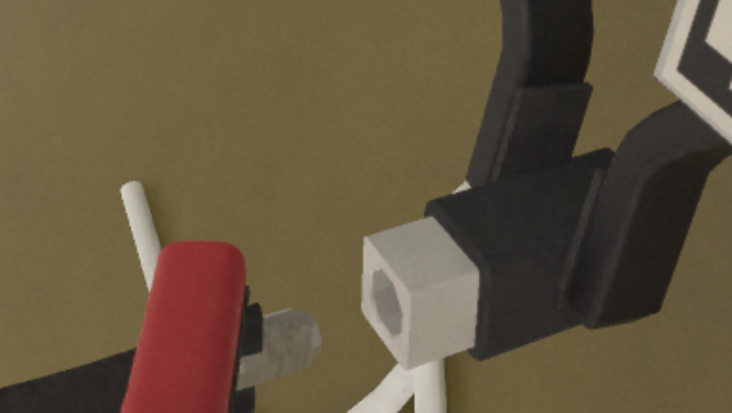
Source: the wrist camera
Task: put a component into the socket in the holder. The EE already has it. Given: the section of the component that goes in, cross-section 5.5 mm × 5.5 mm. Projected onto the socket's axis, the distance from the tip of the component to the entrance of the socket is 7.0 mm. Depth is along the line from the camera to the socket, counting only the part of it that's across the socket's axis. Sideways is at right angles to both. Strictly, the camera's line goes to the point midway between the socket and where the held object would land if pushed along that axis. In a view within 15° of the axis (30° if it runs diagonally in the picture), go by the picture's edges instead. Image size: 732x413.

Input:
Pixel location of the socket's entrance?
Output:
(385, 303)
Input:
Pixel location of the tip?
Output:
(311, 333)
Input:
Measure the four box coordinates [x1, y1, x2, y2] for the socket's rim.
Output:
[369, 269, 401, 337]
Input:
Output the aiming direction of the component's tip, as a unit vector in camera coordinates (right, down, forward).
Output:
[0.85, -0.10, 0.52]
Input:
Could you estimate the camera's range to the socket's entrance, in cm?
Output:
14.2 cm
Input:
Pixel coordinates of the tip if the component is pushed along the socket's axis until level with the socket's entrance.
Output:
(376, 311)
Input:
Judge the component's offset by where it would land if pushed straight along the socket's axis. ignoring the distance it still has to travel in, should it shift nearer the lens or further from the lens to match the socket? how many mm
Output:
nearer the lens, 2.9 mm
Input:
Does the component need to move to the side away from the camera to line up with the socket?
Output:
No
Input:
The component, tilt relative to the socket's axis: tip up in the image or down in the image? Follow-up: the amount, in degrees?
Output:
Down, 1°
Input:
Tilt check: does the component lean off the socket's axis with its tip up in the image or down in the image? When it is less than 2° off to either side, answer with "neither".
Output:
neither
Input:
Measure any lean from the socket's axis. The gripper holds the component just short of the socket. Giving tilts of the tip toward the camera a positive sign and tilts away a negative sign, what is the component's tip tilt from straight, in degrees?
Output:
-6°
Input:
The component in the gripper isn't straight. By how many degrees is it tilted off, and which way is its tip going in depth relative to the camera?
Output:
6°, tip away from the camera
